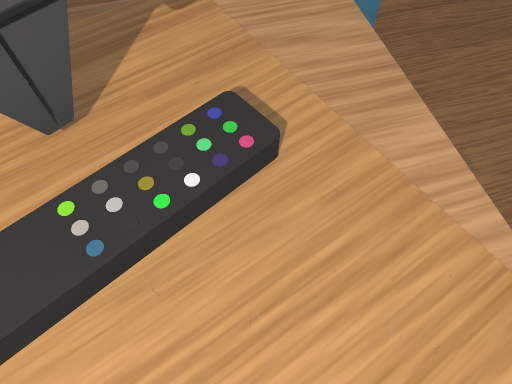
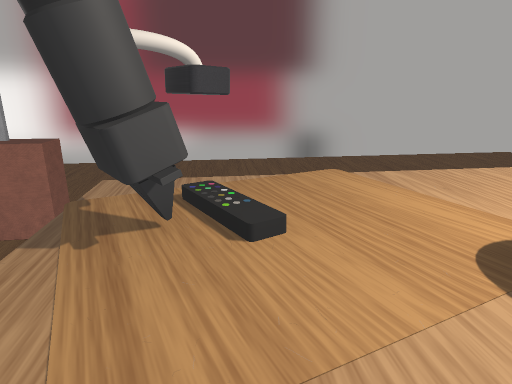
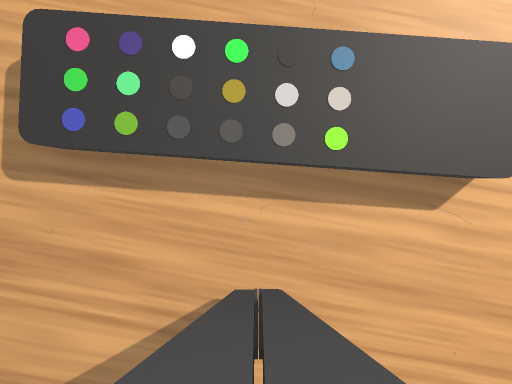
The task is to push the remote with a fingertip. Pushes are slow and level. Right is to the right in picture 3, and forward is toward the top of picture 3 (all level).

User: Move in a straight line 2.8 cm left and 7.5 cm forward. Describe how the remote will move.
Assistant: It slides, and turns clockwise by about 20° (seen from above).

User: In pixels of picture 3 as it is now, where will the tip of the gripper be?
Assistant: [173, 66]

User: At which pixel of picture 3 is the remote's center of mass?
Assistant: [272, 100]

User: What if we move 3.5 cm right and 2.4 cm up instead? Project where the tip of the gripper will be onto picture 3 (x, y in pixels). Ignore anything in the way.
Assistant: [391, 325]

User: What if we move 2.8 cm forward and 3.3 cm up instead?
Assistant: [258, 226]
